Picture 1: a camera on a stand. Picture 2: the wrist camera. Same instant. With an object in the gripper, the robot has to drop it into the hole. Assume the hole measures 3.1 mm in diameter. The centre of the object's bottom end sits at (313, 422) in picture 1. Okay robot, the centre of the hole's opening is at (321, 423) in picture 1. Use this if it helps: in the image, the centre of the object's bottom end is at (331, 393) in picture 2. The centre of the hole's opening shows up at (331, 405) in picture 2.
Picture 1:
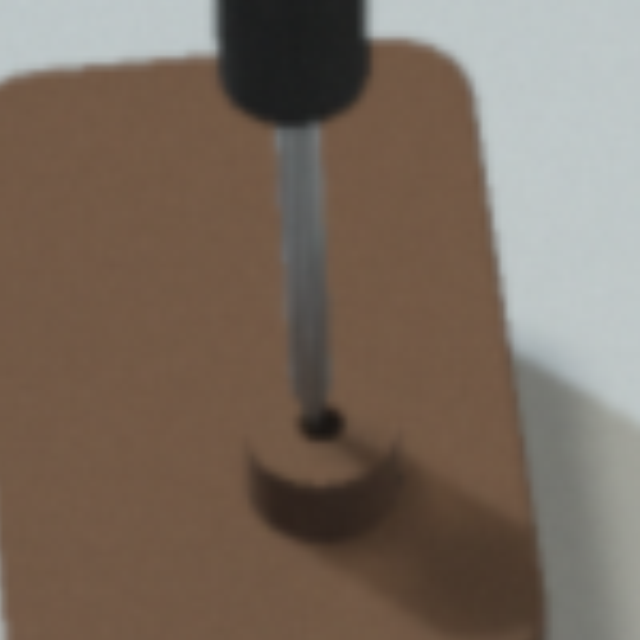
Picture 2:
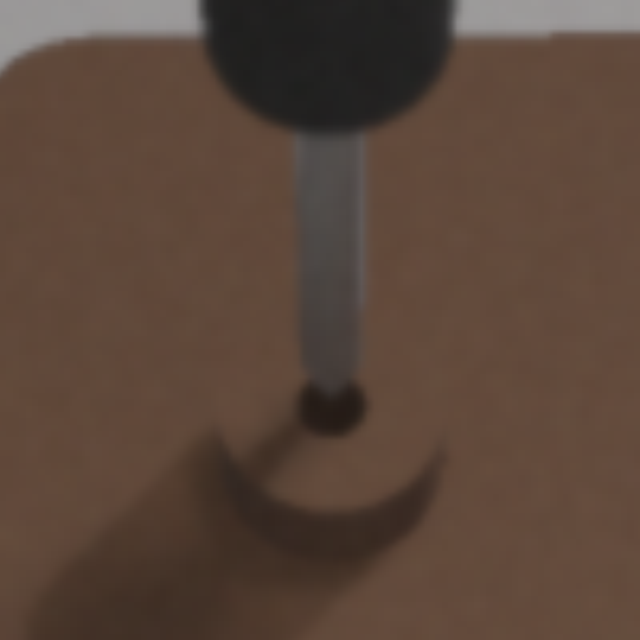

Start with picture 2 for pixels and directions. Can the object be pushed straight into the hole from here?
Yes. It's lined up and straight, so guide it straight in.
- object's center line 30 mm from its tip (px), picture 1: (296, 114)
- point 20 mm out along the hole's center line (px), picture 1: (310, 221)
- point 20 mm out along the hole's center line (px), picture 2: (329, 206)
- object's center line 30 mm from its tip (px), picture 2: (328, 75)
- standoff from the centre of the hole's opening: 0.1 mm
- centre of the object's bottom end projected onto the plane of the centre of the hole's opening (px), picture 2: (331, 394)
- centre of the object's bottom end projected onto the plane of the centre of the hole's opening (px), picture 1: (313, 424)
